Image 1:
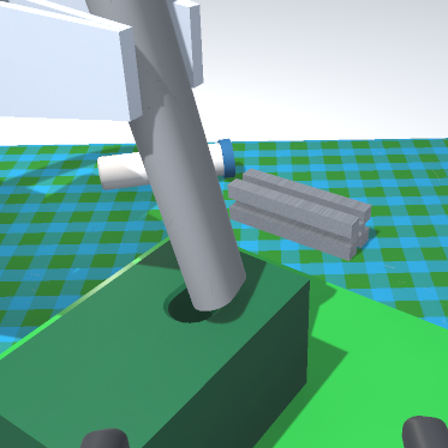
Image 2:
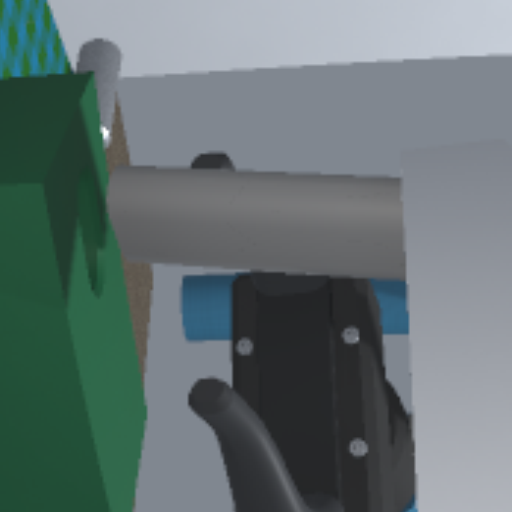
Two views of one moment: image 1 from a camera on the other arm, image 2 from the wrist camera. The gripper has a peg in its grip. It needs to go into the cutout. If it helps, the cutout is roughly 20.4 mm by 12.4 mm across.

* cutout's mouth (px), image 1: [202, 294]
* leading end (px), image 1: [220, 289]
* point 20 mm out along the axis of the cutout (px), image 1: [195, 228]
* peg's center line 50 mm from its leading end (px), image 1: [153, 80]
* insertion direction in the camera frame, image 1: [0.00, 0.77, 0.64]
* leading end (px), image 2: [125, 213]
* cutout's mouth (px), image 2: [92, 231]
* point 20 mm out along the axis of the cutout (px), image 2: [215, 224]
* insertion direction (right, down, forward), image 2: [-1.00, 0.06, -0.02]
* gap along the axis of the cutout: 5 mm
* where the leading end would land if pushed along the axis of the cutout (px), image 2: [98, 215]
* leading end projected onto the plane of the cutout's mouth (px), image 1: [221, 304]

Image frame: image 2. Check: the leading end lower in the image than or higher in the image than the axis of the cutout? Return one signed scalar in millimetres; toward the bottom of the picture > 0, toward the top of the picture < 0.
-3

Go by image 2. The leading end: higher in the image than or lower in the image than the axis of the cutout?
higher

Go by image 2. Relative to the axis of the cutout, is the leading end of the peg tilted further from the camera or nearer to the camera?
further

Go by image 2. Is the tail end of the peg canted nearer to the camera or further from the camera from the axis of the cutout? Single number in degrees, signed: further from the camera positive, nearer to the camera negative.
-14

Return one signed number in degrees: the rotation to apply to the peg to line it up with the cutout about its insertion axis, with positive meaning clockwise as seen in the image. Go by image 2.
16

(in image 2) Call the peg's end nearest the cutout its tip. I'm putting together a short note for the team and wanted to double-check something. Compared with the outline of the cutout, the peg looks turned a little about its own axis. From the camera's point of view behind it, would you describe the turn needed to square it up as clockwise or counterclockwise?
Clockwise

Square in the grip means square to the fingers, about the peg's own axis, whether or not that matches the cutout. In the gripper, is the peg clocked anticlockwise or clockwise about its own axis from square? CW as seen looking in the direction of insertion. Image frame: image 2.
anticlockwise

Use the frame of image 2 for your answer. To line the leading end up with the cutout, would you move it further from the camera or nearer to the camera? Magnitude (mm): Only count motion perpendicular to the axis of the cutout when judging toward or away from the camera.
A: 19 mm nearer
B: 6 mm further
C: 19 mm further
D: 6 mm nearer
D

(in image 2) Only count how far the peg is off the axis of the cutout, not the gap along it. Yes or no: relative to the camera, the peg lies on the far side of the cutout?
Yes

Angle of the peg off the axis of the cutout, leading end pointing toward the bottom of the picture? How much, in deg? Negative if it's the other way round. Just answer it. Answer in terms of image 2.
-6

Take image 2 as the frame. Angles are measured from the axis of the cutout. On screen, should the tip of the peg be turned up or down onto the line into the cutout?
down
